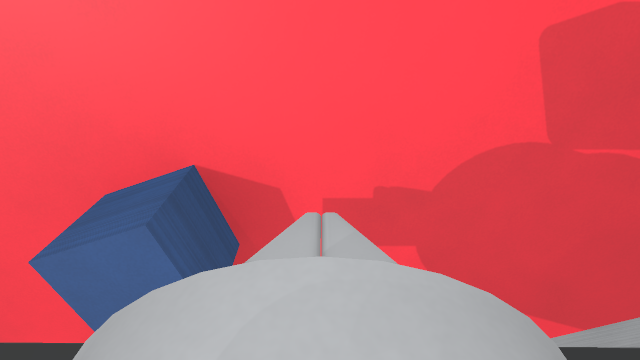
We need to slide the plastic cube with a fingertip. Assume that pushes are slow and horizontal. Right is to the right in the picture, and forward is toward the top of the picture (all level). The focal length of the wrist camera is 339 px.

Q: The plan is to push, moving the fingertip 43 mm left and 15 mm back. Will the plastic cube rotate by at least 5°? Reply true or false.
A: false

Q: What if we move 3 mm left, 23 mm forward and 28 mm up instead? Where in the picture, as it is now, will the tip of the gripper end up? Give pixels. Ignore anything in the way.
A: [303, 203]

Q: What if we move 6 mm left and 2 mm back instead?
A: [300, 225]

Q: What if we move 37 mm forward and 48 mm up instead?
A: [320, 181]

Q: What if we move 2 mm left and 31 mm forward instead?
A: [311, 105]
